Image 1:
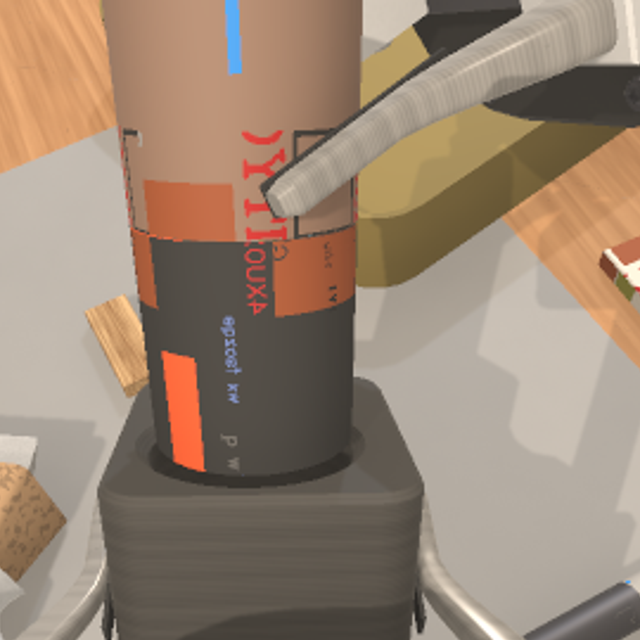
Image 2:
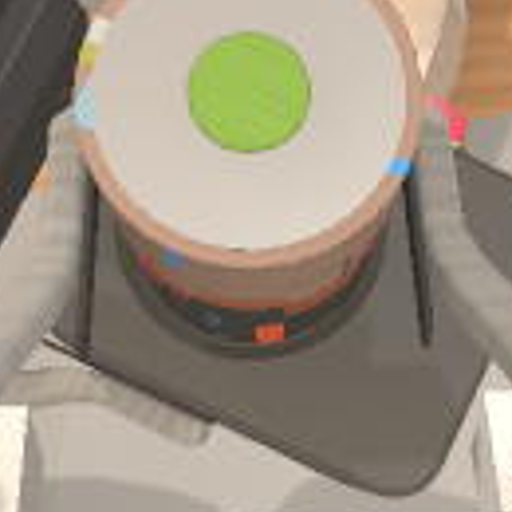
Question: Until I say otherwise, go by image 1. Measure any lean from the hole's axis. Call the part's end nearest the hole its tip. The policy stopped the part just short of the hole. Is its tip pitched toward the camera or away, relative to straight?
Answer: Its tip is pitched away from the camera.
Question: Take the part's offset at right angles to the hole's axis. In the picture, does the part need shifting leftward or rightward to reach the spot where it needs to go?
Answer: It needs shifting leftward.
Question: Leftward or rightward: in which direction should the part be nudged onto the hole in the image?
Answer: Leftward
